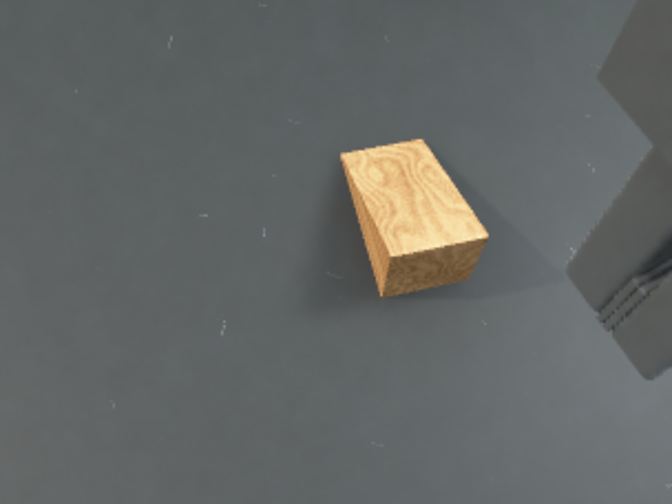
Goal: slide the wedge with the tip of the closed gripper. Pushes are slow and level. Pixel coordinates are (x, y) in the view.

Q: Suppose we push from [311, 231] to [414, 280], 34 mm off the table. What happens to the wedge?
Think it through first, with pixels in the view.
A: In the view, it goes mostly right.
The center of mass is at [412, 221]. Projected to the push's height, it's at [417, 203].
The push's line passes below the center of mass.
Pushing right, below the center of mass, turns it counterclockwise.
Answer: It slides, and turns counterclockwise by about 20° (seen from above).
